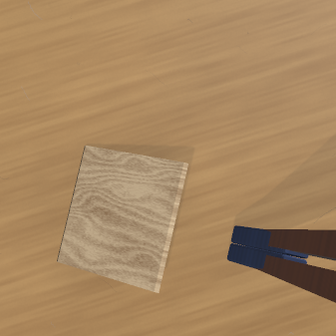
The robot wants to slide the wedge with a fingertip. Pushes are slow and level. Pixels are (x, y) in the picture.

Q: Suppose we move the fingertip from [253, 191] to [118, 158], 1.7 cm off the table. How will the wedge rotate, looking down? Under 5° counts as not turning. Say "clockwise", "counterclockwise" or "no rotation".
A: counterclockwise
